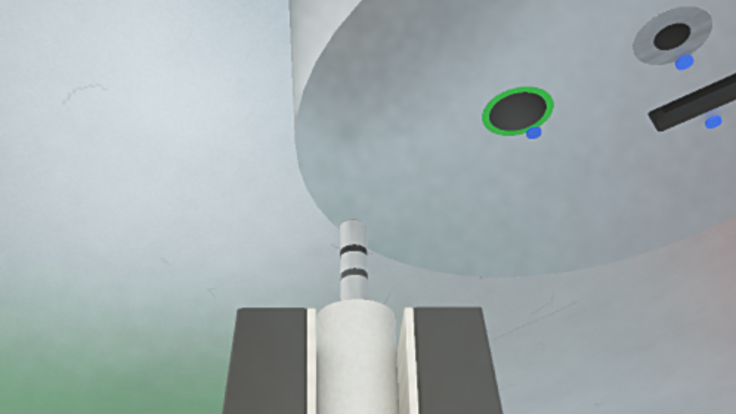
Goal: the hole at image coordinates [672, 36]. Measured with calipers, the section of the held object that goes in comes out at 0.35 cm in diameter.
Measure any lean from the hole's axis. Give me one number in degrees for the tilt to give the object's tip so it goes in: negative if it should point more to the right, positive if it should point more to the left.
+2°

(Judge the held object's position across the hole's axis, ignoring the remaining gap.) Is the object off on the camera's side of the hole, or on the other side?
the other side

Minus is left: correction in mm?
40.5 mm

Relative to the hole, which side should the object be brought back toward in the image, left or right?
Right

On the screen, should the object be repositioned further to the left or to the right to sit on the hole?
It should be repositioned further to the right.
